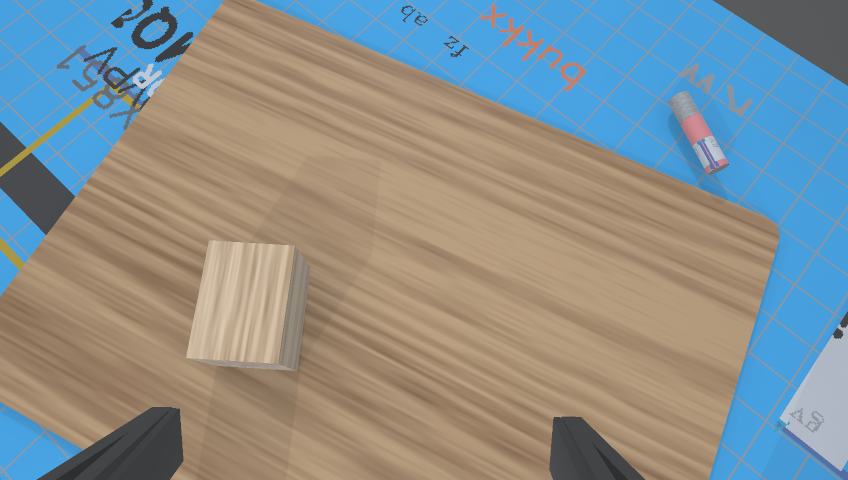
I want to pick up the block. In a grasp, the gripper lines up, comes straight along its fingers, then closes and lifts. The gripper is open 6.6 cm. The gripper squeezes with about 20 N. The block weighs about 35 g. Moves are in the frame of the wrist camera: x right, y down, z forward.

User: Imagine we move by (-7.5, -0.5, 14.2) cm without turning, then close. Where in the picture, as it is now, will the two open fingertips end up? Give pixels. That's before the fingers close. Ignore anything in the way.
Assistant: (159, 307) and (307, 310)

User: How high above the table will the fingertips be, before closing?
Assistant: 0.9 cm

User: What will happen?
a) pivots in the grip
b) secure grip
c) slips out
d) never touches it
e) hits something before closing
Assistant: b
